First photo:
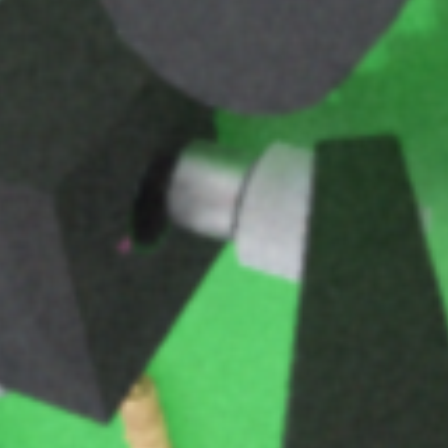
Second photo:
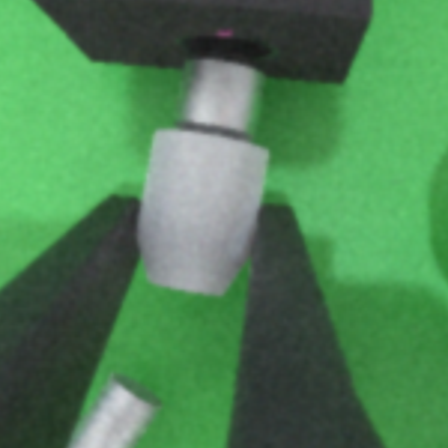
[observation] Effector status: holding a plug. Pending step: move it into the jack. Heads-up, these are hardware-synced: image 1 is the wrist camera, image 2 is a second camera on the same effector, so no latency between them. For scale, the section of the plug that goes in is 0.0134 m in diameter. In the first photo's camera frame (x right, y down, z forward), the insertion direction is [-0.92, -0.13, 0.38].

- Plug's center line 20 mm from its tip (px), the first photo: (300, 215)
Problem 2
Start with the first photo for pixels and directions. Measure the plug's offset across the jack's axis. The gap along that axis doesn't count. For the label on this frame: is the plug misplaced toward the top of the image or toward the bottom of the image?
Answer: Top
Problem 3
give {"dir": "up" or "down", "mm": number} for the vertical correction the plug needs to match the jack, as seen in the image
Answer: {"dir": "down", "mm": 4.1}
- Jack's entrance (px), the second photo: (227, 47)
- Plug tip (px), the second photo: (227, 59)
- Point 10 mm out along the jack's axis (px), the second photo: (221, 110)
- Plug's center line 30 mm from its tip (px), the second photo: (194, 240)
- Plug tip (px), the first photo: (177, 178)
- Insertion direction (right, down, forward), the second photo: [0.11, -0.99, 0.13]
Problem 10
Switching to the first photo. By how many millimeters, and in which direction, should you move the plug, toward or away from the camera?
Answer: 4.7 mm toward the camera
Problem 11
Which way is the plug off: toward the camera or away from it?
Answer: Away from the camera, 4.7 mm.
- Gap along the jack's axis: 0.5 mm
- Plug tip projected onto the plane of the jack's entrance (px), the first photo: (174, 177)
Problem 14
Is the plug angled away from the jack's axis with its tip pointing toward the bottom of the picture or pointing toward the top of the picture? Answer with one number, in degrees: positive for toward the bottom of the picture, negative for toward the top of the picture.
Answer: -3
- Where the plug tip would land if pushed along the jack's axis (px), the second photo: (227, 56)
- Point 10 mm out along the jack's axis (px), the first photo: (216, 217)
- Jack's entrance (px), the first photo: (155, 201)
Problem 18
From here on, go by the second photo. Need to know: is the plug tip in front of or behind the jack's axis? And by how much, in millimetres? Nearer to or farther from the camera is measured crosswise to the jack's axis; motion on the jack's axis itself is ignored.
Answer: Behind, 6.3 mm
